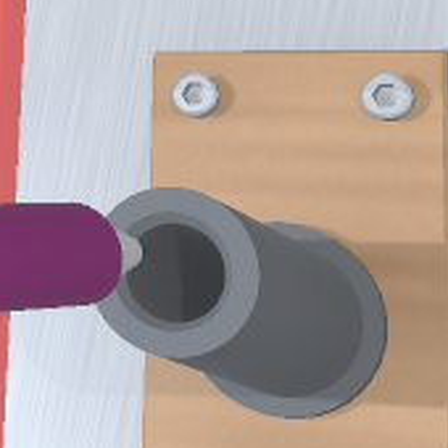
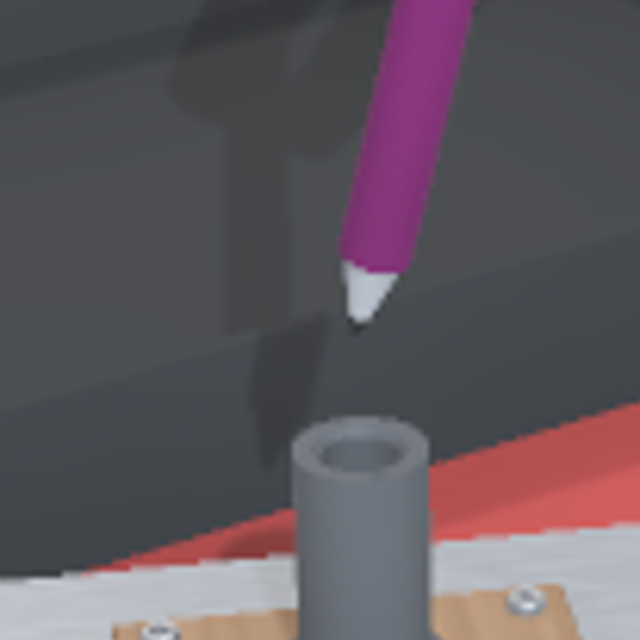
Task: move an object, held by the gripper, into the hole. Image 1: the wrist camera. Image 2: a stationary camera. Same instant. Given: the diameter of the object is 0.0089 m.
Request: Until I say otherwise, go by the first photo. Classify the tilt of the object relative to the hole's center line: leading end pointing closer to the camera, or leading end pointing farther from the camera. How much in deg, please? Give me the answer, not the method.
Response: 3 deg closer
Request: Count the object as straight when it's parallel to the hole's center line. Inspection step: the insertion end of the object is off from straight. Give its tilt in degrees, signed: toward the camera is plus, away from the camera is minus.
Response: 3°
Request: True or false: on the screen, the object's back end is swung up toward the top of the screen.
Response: False
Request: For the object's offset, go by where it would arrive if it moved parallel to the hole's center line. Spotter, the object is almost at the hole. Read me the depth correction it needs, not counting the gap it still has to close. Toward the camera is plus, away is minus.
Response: -3.1 mm
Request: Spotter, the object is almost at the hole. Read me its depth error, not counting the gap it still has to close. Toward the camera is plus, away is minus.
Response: +3.1 mm
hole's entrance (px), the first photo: (170, 270)
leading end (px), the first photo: (145, 250)
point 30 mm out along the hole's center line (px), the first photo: (33, 211)
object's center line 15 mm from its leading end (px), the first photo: (52, 254)
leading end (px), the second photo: (355, 333)
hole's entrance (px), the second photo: (360, 449)
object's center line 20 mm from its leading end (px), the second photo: (389, 192)
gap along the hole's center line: 13.9 mm
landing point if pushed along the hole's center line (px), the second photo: (358, 436)
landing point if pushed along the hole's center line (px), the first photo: (204, 276)
